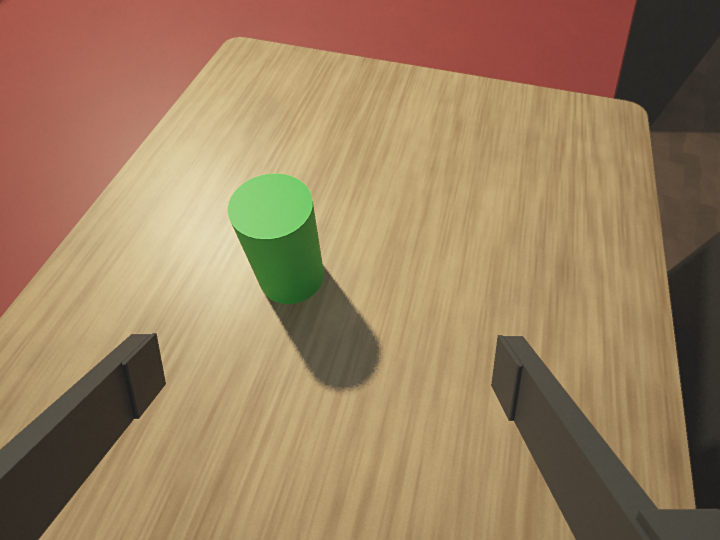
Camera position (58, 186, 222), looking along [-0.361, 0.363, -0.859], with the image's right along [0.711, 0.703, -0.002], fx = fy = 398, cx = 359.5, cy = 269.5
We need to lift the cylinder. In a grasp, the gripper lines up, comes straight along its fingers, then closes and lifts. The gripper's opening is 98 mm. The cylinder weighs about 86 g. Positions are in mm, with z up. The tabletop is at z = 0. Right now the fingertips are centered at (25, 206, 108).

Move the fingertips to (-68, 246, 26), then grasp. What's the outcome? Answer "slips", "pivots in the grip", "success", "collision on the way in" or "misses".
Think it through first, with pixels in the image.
Open fingertips: (197, 248) and (362, 248)
Their height above the table: 26 mm
Way in: clear.
The fingers overlap it by 38 mm from their tips.
Width at the pads: 41 mm
Once gripped, the pads press on it head-on.
Weight: about 86 g
Center of mass: (282, 244)
The pads can hold that.
Answer: success
